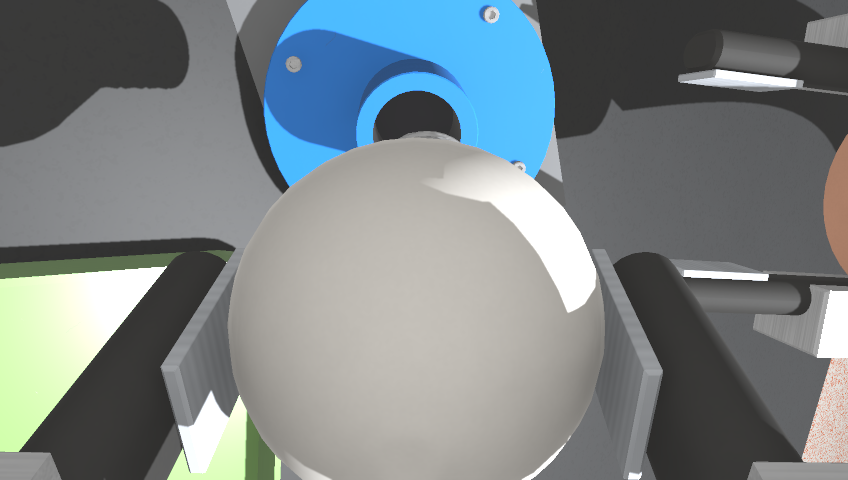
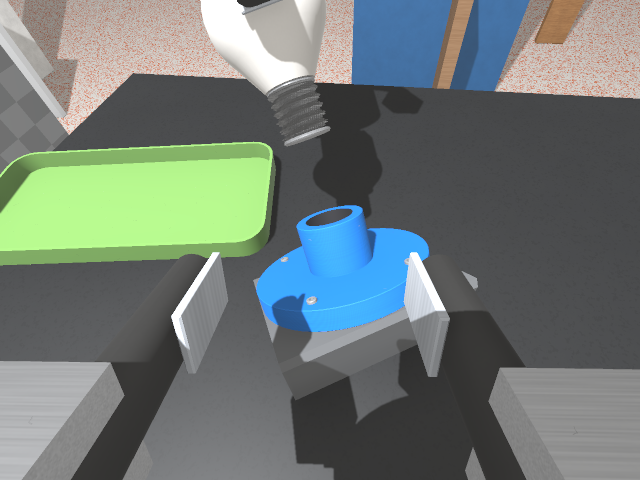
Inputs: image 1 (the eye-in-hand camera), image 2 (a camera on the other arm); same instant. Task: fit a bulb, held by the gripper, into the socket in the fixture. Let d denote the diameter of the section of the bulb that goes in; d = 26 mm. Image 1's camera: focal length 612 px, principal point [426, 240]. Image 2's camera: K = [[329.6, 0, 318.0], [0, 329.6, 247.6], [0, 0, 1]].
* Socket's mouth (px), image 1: [417, 135]
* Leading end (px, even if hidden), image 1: [427, 179]
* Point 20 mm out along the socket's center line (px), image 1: [419, 153]
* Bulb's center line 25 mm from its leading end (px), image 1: [424, 224]
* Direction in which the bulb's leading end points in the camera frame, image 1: [0.03, -0.47, 0.88]
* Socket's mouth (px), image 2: [328, 216]
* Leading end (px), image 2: [308, 138]
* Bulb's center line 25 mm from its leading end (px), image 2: [290, 88]
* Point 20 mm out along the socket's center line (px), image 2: [319, 182]
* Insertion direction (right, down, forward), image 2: [0.26, 0.90, 0.34]
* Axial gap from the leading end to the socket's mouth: 43 mm
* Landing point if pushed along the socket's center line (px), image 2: [329, 217]
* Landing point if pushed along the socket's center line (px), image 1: [419, 134]
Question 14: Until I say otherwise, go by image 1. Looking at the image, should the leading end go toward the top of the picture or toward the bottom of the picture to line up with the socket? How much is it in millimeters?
0 mm
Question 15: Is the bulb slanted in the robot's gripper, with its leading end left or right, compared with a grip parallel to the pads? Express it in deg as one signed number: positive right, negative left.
0
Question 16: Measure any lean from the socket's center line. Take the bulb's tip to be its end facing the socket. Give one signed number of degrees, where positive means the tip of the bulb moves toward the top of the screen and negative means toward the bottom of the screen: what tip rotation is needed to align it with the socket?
-4
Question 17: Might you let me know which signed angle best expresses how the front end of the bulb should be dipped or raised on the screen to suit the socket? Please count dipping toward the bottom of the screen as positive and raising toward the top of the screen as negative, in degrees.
+4°
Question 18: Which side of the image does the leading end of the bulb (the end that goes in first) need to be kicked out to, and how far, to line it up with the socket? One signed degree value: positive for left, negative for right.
5°
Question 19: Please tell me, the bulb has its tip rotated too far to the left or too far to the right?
Too far to the right.
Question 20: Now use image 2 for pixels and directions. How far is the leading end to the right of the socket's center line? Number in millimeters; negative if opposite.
0
